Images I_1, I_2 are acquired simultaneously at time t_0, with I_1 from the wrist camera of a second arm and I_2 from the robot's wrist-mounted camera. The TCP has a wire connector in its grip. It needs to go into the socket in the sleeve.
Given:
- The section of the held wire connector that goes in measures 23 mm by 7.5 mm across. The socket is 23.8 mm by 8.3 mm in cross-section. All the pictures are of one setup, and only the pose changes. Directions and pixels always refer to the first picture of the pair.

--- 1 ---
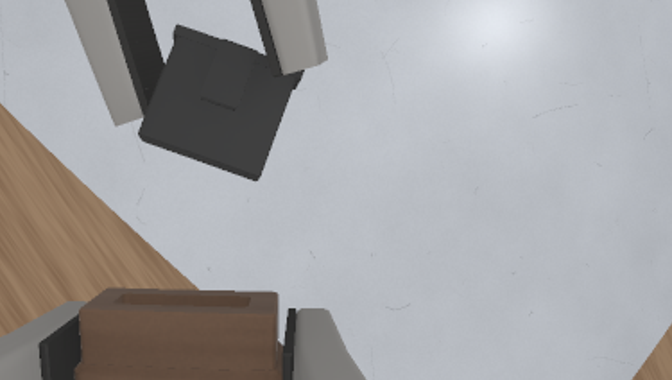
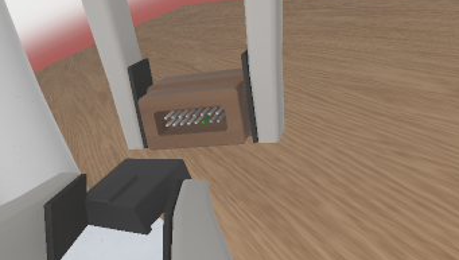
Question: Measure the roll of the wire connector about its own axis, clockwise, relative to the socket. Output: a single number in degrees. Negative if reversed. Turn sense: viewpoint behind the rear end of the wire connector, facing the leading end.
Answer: -6.3
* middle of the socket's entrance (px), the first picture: [182, 300]
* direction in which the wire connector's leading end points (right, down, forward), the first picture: [-0.33, 0.94, -0.03]

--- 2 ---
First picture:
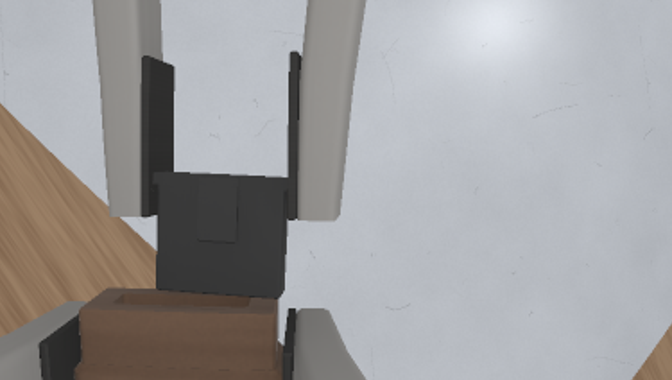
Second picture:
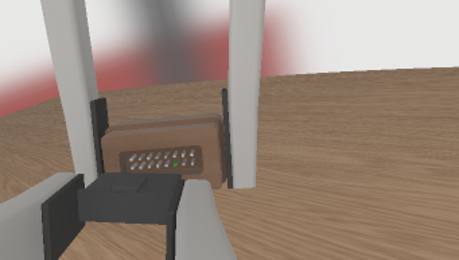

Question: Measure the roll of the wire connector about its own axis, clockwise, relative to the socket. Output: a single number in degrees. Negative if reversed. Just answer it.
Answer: +5.5
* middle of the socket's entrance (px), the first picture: [182, 300]
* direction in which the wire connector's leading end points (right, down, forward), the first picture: [-0.06, 0.99, 0.16]

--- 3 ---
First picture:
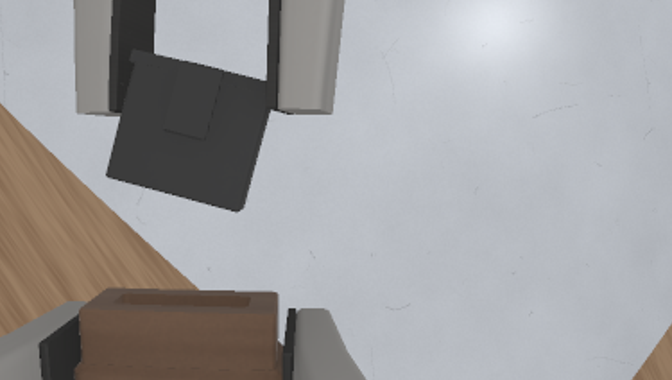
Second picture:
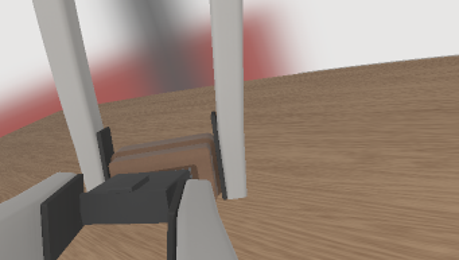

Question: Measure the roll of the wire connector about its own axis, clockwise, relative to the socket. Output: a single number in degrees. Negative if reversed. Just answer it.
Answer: +2.0
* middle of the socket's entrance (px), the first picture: [182, 300]
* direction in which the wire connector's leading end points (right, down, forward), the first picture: [-0.27, 0.95, 0.14]

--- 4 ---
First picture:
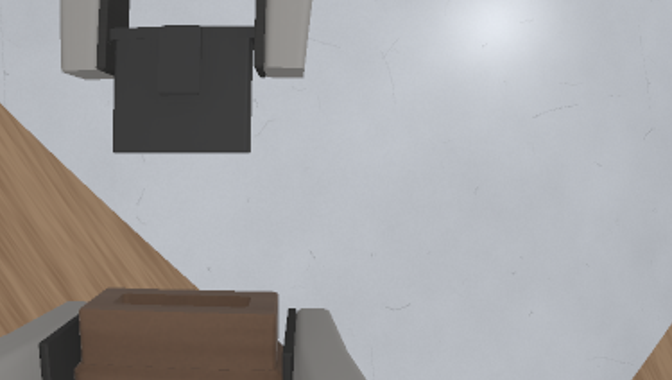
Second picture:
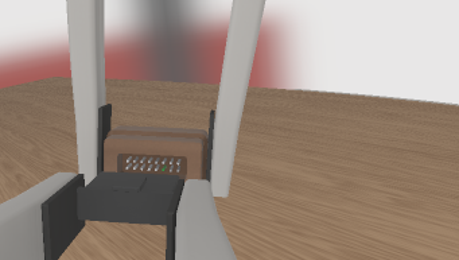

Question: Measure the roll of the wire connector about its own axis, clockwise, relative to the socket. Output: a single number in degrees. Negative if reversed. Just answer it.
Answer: 0.0
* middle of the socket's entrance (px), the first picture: [182, 300]
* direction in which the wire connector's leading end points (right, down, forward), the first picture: [-0.02, 0.99, 0.16]

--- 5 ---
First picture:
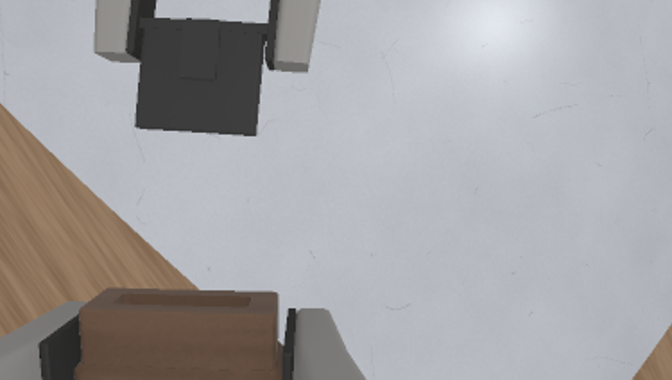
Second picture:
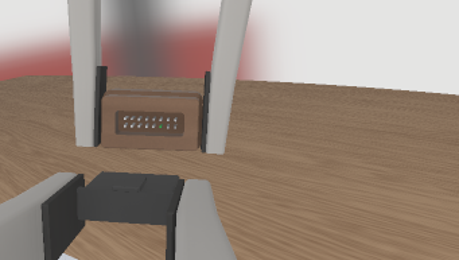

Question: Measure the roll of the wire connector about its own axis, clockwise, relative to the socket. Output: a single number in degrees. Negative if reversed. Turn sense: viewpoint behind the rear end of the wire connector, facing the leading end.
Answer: 0.0
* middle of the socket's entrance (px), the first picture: [182, 300]
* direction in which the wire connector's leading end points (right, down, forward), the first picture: [-0.09, 0.98, 0.16]

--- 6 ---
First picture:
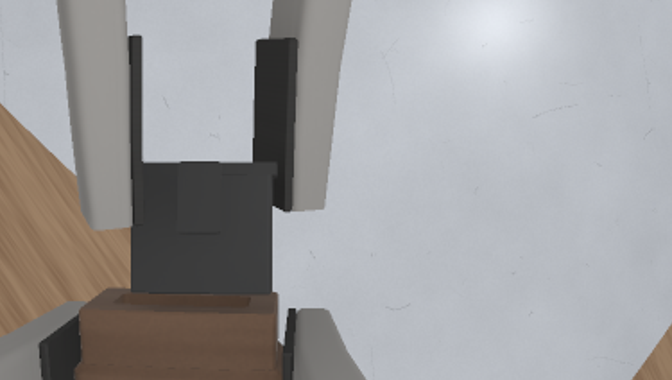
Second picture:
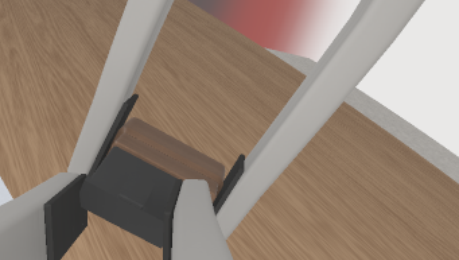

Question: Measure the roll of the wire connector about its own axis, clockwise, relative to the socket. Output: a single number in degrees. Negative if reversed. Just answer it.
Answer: -0.4
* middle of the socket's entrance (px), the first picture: [182, 300]
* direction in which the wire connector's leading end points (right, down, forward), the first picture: [-0.01, 1.00, 0.01]
